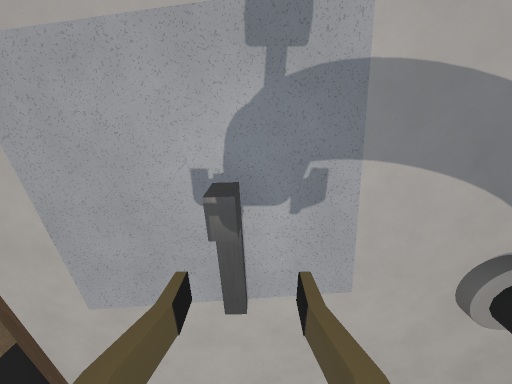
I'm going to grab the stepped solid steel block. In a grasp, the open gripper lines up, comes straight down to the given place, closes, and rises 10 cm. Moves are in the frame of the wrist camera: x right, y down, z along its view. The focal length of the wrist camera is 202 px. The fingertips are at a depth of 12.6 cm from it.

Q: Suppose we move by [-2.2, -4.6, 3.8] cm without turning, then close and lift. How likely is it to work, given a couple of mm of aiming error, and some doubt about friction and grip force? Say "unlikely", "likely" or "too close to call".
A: too close to call

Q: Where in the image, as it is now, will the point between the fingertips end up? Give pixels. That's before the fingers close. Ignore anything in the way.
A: [219, 208]
